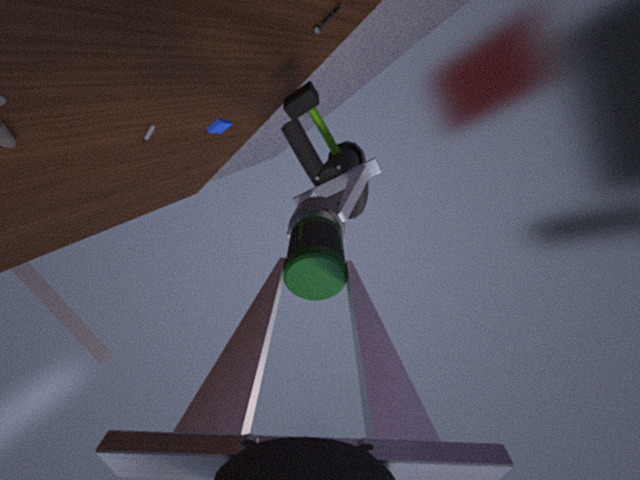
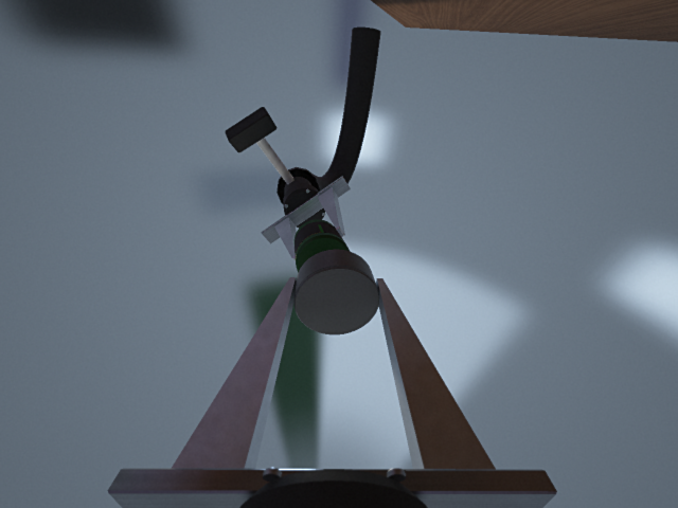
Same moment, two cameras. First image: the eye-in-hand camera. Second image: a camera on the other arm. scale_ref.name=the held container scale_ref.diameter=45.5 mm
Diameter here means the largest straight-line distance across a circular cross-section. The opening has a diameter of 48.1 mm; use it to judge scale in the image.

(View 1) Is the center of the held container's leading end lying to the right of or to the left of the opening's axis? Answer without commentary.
right
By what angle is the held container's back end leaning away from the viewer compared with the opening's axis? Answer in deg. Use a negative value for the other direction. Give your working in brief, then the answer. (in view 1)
Leading end at [316, 237]
50 mm back along its center line: [315, 276]
If it were straight, that would be at [305, 272]
The difference has a component of 0.5 px away from the viewer
At about 1.06 px/mm, that's 0.5 / 1.06 = 0.5 mm
Its back end leans asin(0.5 / 50) = 1° that way, so its leading end points toward the viewer
Final answer: 1
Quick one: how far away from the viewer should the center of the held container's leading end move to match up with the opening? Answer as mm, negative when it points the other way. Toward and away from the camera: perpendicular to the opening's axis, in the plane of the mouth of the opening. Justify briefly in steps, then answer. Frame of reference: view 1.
View 1: leading end at [316, 237], opening at [315, 232]
View 2: leading end at [324, 262], opening at [335, 283]
Let g be the gap along the axis, d the offset away from view 1's camera, and s the offset to the right in view 1
s ≈ 1.6 mm
In view 1 it looks 4.3 mm out along the axis: 0.52 g + 0.86 d - 0.01 s = 4.3
In view 2 it looks 17.3 mm out along the axis: 0.57 g - 0.63 d - 0.52 s = 17.3
Solving: g = 22.4 mm, d = -8.5 mm
Final answer: 8.5
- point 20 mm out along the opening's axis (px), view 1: [312, 242]
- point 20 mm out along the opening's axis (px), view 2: [333, 268]
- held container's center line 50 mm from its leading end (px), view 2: [317, 242]
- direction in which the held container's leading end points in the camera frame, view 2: [0.19, 0.36, -0.91]
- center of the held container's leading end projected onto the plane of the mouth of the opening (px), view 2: [325, 277]
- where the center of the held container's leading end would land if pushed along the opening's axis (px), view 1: [319, 225]
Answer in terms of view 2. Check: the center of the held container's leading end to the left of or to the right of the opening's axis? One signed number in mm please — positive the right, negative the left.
-6.8
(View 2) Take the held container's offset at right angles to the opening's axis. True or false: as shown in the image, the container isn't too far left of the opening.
False
